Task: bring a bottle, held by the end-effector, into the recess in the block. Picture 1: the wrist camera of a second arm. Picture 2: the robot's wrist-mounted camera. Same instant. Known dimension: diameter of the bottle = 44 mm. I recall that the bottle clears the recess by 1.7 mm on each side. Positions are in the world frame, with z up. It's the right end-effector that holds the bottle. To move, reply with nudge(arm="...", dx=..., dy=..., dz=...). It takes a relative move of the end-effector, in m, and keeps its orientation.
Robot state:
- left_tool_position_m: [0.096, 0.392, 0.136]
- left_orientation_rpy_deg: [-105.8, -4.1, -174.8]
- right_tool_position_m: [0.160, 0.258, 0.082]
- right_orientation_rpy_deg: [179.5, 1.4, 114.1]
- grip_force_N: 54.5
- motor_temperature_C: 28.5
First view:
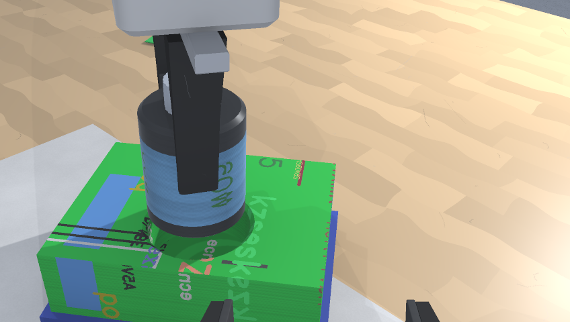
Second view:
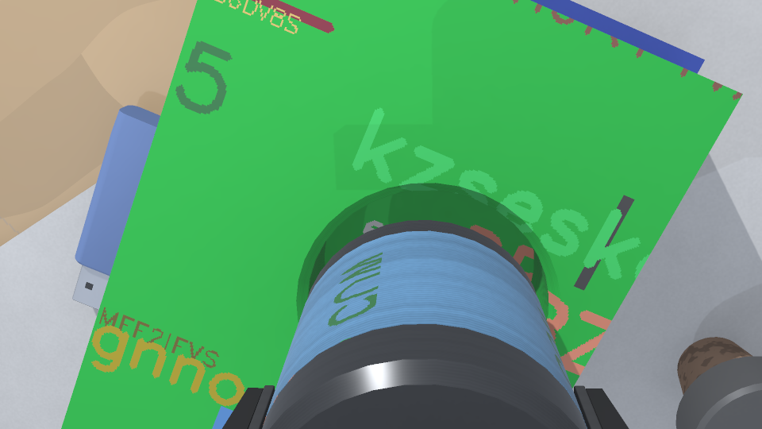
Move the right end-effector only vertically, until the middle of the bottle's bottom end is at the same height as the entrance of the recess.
nudge(arm="right", dx=0.000, dy=0.000, dz=-0.007)
